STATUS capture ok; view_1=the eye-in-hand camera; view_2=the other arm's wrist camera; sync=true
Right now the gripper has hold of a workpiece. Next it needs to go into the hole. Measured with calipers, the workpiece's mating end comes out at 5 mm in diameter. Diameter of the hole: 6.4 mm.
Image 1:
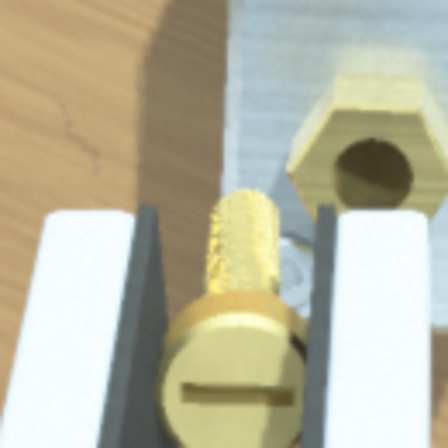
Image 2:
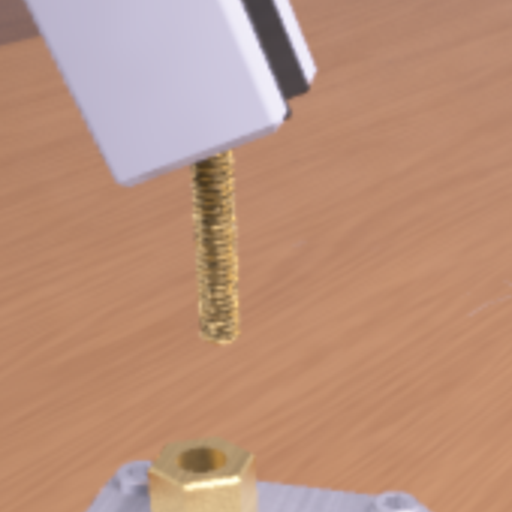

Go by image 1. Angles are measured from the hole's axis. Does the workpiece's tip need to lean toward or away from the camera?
It needs to lean toward the camera.
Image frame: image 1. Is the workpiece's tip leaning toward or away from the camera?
It's leaning away from the camera.
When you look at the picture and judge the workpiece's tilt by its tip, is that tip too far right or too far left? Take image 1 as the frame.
The tip is too far left.
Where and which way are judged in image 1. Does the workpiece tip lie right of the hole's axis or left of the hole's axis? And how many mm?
Left, 8.8 mm
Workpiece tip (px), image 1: (245, 220)
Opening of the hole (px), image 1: (372, 177)
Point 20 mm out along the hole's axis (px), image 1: (362, 266)
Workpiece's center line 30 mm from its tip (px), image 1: (238, 372)
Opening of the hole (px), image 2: (201, 459)
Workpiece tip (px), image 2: (220, 335)
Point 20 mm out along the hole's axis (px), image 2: (191, 308)
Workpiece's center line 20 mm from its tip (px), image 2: (212, 179)
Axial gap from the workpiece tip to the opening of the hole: 12.8 mm
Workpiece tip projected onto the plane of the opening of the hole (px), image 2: (225, 427)
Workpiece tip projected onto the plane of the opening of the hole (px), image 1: (259, 167)
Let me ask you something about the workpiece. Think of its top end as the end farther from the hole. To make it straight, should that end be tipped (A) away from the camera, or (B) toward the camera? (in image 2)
A
